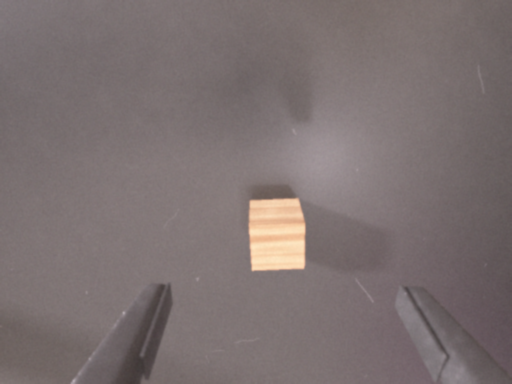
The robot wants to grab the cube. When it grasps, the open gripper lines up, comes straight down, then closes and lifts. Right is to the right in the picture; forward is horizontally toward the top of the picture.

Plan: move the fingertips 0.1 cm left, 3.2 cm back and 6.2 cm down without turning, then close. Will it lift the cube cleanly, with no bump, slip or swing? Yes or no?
No

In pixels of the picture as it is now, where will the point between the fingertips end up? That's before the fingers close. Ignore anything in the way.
(271, 258)

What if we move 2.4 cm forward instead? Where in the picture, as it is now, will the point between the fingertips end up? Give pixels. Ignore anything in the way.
(287, 227)

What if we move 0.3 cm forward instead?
(284, 285)

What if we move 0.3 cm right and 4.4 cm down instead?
(284, 223)

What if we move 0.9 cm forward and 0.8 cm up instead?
(288, 291)
